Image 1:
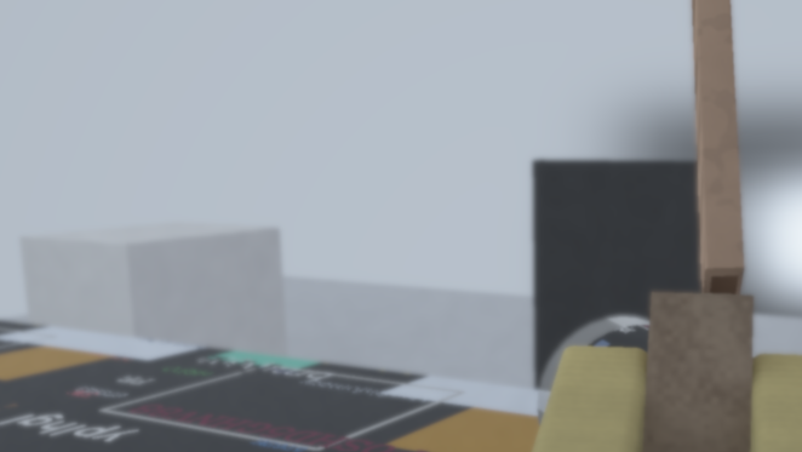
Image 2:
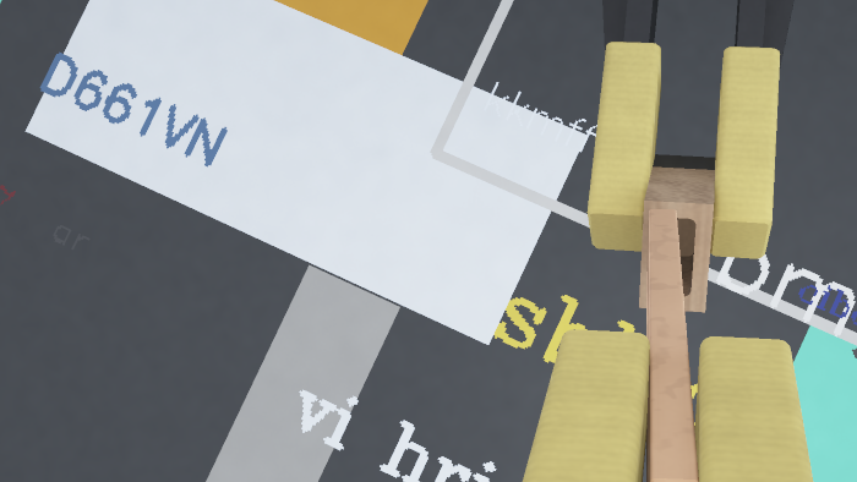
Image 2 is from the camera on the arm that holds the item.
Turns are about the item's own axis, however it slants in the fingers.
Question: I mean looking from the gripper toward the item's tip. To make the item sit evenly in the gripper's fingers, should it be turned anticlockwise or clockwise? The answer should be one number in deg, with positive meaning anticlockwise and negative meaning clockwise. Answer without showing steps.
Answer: 0.0
